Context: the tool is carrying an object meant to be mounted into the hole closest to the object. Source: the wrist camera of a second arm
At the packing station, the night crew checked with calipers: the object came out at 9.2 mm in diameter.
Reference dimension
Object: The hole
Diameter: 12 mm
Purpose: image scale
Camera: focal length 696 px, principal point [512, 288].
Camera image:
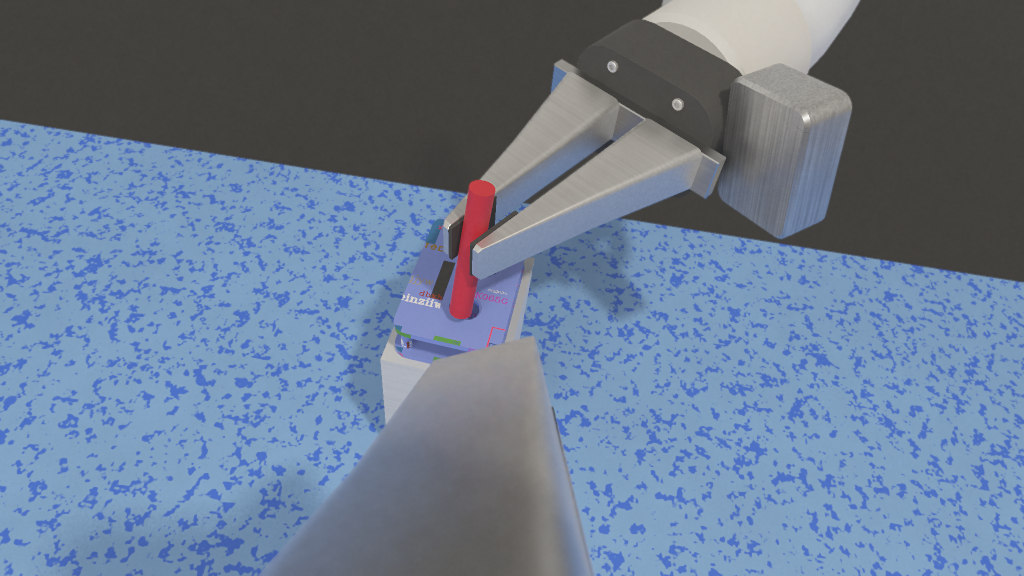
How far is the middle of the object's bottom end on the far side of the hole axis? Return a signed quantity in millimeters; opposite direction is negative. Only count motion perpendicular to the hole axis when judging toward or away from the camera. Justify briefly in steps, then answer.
Tip at [460, 310], hole at [465, 307]
Gap along the axis ≈ 4.1 mm
Pushed straight in, it lands at [460, 316]
Its miss has a component of 10.3 px to the near side
Scale that way ≈ 1.91 px/mm
Offset = 10.3 / 1.91 = 5.4 mm
Answer: -5.4
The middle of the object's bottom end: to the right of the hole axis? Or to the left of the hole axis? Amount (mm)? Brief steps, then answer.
Tip at [460, 310], hole at [465, 307]
Gap along the axis ≈ 4.1 mm
Pushed straight in, it lands at [460, 316]
Its miss has a component of 4.6 px left
Scale that way ≈ 2.41 px/mm
Offset = 4.6 / 2.41 = 1.9 mm
Answer: left, 1.9 mm
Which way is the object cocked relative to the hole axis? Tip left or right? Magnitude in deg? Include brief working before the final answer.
Tip at [460, 310]
50 mm back along its center line: [477, 216]
If it were straight, that would be at [466, 224]
The difference has a component of 10.3 px right
At about 2.82 px/mm, that's 10.3 / 2.82 = 3.7 mm
Its top leans asin(3.7 / 50) = 4° that way, so its tip points left
Answer: left, 4 deg
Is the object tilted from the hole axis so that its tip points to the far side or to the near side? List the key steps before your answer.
If it were straight, the object would be seen about 38° from end-on
It's seen about 44° from end-on
Its top leans 44 - 38 = 6° to the far side, so its tip points to the near side
Answer: near side
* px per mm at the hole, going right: 2.4
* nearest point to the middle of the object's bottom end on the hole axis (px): [465, 300]
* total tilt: 7 deg
